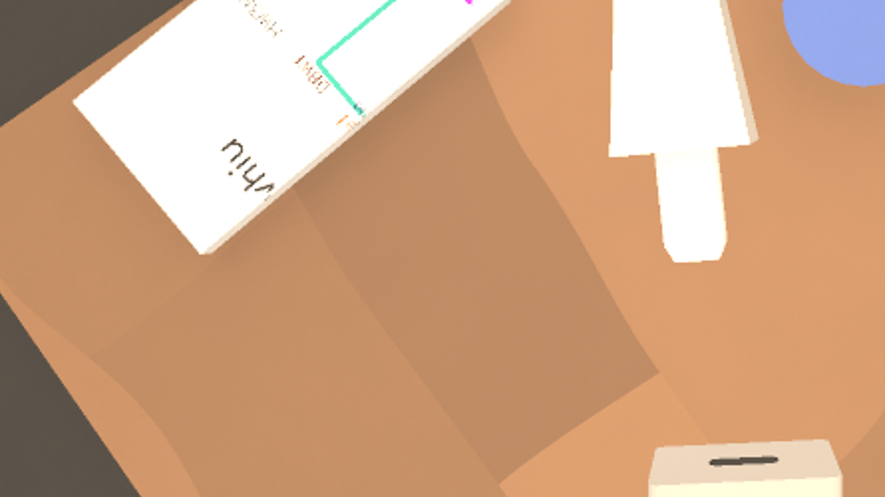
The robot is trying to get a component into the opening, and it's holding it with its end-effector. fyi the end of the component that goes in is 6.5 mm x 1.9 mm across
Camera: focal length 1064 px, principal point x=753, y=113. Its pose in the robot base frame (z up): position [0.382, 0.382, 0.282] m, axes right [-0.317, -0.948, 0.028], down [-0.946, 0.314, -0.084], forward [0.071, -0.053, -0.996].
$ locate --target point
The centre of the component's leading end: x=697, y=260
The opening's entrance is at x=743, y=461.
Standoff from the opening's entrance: 20.6 mm
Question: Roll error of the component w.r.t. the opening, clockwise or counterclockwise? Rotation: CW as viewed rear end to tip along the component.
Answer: Clockwise
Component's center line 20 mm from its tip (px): x=677, y=65
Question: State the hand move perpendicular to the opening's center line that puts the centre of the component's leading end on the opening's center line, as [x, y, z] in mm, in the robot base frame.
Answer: [-1.1, -3.8, -0.4]
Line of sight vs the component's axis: 80°
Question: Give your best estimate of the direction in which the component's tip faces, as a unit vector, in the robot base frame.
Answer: [-0.97, 0.21, -0.12]
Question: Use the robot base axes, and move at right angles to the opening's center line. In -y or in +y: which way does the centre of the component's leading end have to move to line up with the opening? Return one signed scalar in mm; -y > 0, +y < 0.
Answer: 3.8
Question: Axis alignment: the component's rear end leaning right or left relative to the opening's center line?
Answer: Left
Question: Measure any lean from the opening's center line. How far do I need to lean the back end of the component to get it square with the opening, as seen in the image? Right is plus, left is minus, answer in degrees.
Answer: 4°
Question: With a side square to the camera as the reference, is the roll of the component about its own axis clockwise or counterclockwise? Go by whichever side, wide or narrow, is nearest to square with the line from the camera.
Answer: Clockwise
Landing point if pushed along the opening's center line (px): x=704, y=464
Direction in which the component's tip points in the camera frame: [0.10, 0.99, 0.04]
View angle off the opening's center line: 75°
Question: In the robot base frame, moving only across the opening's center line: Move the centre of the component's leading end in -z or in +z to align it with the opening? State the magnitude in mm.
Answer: -z, 0.4 mm
